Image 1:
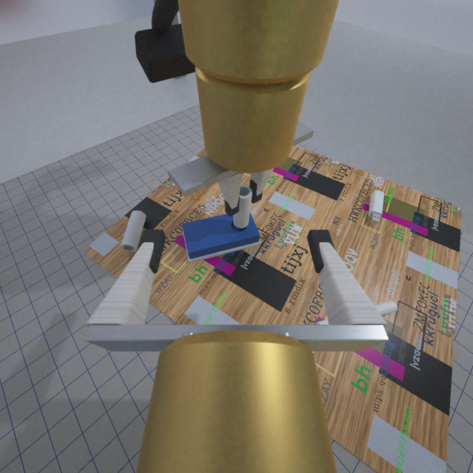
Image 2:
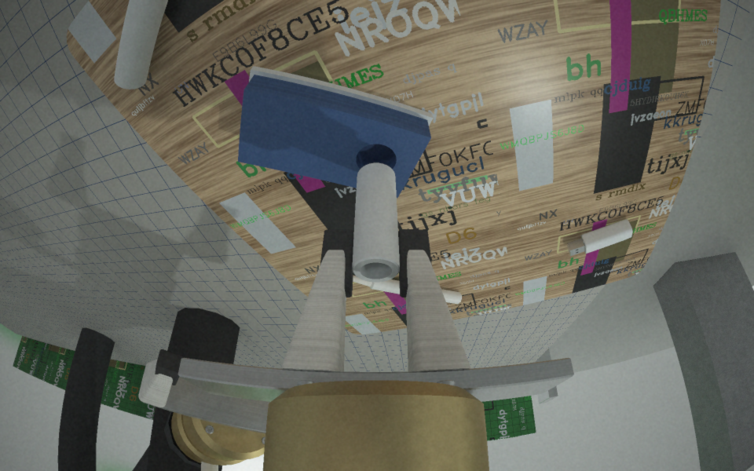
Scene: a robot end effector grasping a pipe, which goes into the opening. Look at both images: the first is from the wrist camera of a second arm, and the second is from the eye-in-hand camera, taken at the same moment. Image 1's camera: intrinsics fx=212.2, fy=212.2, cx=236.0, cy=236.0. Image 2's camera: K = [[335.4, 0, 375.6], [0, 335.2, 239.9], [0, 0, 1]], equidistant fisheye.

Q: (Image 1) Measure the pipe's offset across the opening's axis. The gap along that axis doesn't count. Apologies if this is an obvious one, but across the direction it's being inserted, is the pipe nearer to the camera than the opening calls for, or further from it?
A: nearer

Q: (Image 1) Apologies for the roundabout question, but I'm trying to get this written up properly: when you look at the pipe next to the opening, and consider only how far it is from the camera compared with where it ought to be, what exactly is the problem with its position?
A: It's too close to the camera

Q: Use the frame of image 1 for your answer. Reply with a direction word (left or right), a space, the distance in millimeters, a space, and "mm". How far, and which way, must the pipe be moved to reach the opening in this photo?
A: left 1.6 mm

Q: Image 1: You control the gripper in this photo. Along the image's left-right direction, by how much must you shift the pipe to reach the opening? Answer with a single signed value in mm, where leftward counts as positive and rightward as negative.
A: +1.6 mm

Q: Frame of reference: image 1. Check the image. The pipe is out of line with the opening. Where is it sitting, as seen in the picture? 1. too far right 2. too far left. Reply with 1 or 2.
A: 1
